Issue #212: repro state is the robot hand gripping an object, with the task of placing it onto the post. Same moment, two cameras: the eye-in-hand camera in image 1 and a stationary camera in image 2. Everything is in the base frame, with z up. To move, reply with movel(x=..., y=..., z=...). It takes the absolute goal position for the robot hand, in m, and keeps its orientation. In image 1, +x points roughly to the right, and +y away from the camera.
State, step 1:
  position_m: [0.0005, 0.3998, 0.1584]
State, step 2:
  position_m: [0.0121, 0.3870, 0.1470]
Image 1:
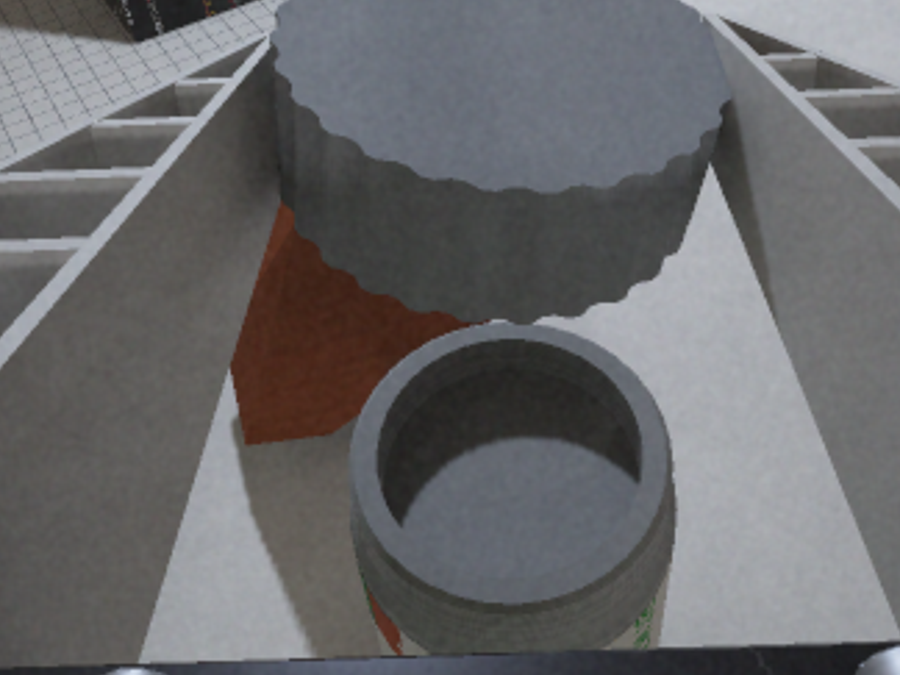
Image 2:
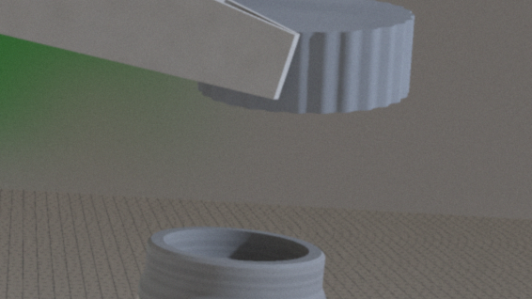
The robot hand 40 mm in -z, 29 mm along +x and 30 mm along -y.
movel(x=0.0411, y=0.3570, z=0.1070)
